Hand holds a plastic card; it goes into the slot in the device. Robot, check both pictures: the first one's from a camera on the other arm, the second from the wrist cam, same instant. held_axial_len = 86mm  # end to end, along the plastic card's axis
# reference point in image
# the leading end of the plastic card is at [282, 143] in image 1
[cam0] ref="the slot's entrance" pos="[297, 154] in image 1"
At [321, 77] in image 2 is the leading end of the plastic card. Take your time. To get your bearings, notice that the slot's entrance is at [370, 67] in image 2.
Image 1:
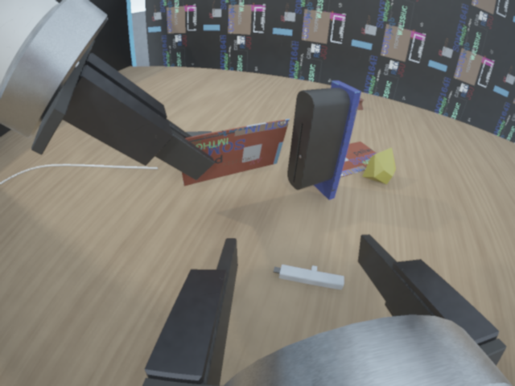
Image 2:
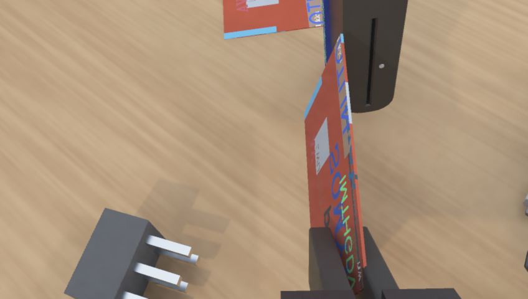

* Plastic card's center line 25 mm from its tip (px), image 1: [255, 148]
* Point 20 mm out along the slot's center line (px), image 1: [276, 159]
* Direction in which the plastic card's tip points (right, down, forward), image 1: [0.91, -0.25, 0.32]
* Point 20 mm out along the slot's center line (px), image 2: [381, 110]
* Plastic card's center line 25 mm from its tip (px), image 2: [325, 134]
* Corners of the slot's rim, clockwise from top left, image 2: [372, 21], [376, 21], [369, 103], [366, 104]
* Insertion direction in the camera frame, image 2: [-0.10, -0.87, 0.48]
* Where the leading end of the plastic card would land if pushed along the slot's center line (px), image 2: [320, 74]
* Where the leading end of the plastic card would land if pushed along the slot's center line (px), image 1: [284, 142]
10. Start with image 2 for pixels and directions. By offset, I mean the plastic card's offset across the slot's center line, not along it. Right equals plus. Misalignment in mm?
-19 mm
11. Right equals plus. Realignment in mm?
19 mm
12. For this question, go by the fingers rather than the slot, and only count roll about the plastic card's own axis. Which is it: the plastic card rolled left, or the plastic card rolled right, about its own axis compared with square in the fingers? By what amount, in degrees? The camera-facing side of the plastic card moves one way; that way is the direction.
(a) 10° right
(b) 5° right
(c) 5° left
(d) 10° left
a
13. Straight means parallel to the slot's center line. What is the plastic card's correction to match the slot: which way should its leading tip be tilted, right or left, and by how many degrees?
Left, 5 degrees
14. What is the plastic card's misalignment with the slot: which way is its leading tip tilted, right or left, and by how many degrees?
Right, 5 degrees
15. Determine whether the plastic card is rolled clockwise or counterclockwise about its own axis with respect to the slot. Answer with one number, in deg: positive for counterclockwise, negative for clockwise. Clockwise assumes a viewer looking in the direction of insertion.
-17
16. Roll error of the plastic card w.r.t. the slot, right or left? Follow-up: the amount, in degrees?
Right, 17°
